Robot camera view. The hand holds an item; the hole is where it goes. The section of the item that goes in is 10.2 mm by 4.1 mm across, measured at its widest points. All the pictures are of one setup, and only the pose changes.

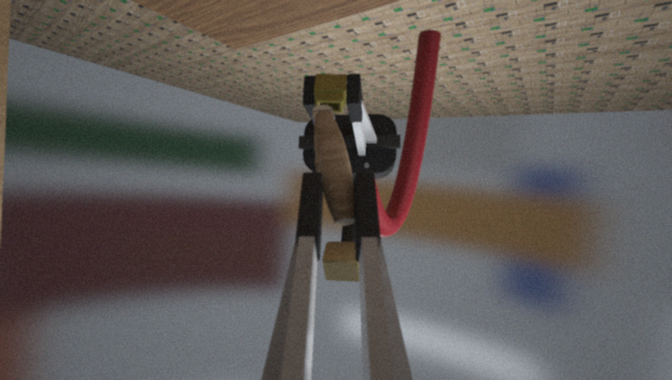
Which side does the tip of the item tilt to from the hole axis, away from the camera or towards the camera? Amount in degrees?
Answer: 9° towards
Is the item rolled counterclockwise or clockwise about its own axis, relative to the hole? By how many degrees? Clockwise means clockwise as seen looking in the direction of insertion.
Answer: 3° clockwise
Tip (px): (321, 106)
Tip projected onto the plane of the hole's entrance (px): (322, 97)

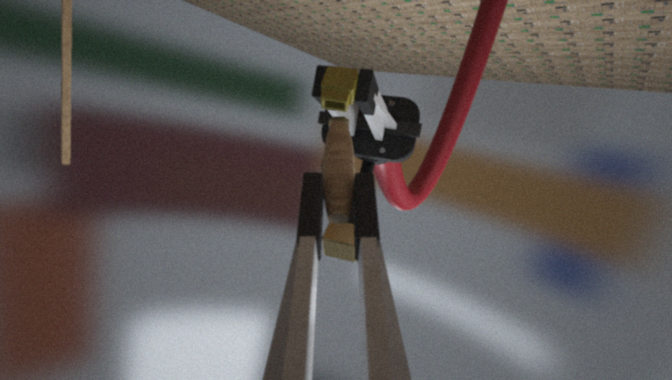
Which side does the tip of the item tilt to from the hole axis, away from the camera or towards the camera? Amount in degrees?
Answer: 12° away
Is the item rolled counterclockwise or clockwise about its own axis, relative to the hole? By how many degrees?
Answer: 0°
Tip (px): (339, 118)
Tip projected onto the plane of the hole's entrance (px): (341, 110)

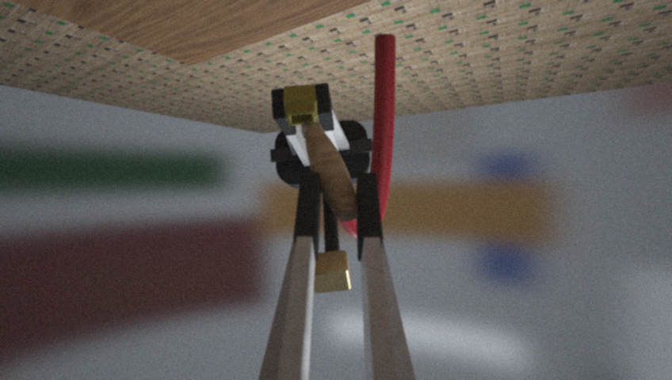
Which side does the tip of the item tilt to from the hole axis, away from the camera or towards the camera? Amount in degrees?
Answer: 2° away
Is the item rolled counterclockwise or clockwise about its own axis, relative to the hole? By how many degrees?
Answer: 9° clockwise
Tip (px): (309, 124)
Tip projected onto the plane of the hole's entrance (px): (309, 122)

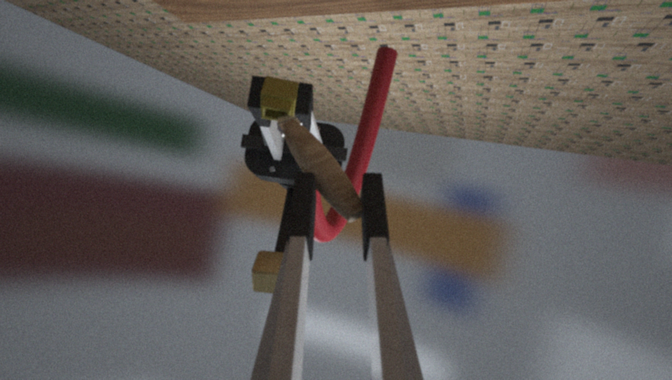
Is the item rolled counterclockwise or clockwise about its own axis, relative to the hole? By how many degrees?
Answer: 6° counterclockwise
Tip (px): (283, 117)
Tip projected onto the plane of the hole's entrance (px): (283, 115)

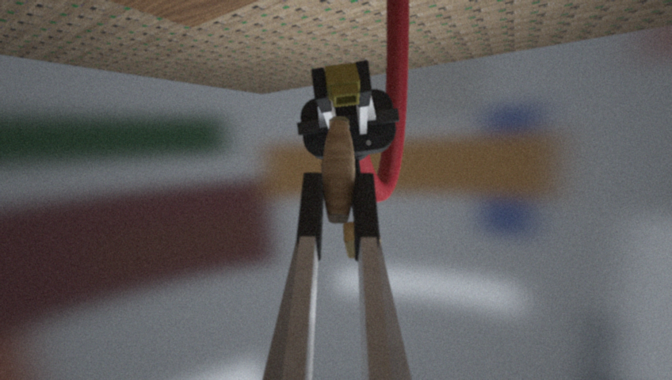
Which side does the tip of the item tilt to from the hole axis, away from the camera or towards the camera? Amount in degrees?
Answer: 8° away
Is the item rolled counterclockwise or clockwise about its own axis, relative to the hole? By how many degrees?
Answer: 2° clockwise
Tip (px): (339, 118)
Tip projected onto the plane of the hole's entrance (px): (336, 105)
